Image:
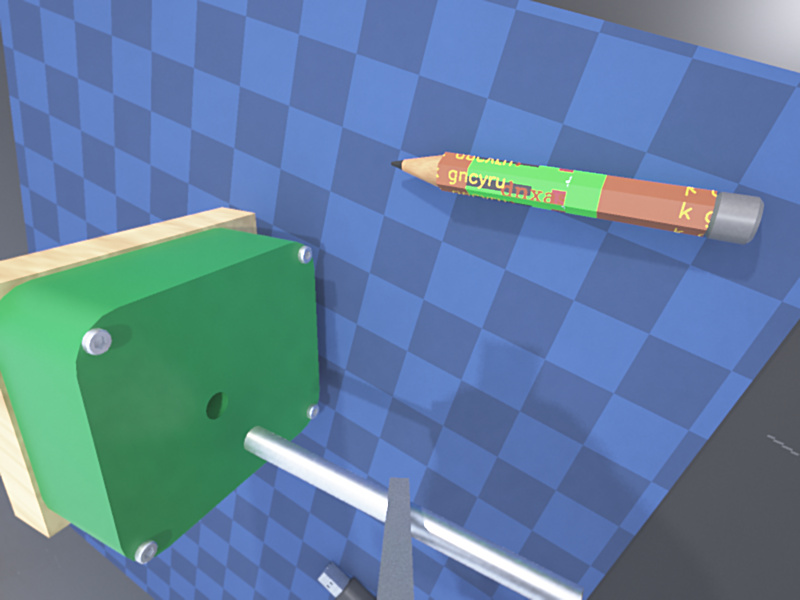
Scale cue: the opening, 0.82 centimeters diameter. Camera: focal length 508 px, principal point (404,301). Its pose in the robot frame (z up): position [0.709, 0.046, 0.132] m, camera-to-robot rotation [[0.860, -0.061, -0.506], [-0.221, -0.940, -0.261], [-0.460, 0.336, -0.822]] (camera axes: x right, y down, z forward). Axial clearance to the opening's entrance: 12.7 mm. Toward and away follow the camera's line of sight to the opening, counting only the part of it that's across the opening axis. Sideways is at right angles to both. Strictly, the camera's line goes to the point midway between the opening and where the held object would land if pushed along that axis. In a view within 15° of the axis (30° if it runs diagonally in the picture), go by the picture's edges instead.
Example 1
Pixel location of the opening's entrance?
(217,405)
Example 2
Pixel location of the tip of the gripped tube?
(253,438)
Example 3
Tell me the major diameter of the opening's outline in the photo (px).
30
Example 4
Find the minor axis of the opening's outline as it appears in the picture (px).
19
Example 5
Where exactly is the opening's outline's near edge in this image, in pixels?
(208,401)
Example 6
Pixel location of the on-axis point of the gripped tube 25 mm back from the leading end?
(324,474)
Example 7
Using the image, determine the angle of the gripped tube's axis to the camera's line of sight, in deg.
58.8
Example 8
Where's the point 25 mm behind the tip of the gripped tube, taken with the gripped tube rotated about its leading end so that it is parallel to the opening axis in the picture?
(325,467)
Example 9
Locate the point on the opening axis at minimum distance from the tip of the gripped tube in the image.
(250,418)
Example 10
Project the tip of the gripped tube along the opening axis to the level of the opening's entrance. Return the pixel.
(220,424)
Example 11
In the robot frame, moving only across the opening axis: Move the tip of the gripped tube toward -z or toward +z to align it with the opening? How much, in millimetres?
0.2 mm +z
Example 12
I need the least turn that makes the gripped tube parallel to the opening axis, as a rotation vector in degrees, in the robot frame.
[0, 0, 5]
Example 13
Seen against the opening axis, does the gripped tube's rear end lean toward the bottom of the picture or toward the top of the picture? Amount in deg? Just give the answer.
3.8 degrees down
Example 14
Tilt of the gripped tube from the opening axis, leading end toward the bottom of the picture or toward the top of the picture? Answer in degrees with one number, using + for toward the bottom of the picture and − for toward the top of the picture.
-3.8
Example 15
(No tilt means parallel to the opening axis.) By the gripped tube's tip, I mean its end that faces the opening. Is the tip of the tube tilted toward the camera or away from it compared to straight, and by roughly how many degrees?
Toward the camera, 3.9°
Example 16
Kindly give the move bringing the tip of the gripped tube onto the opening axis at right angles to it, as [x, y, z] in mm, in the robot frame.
[1.9, 6.5, 0.2]
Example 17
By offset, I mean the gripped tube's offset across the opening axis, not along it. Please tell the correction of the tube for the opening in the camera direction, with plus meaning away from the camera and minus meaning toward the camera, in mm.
-5.1 mm
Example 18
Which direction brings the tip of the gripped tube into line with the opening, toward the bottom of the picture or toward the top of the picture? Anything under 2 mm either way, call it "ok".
up
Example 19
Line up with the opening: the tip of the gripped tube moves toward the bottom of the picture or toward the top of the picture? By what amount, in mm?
4.5 mm up
